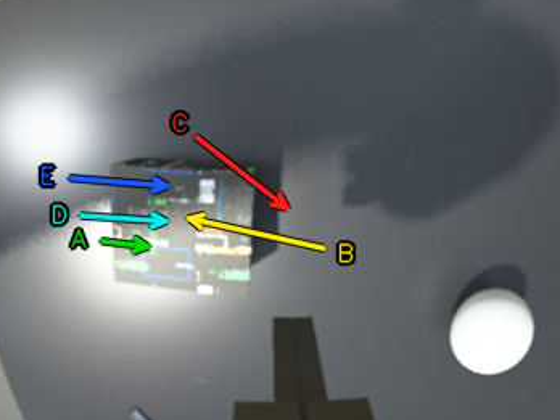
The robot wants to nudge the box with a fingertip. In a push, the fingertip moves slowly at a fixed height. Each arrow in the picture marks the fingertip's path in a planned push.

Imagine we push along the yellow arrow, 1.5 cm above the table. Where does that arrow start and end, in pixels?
From [323, 248] to [189, 218]

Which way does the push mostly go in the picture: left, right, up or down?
left

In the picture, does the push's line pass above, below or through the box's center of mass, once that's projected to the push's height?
Through it

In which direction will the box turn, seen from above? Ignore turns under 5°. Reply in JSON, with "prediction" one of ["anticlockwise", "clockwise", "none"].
{"prediction": "none"}
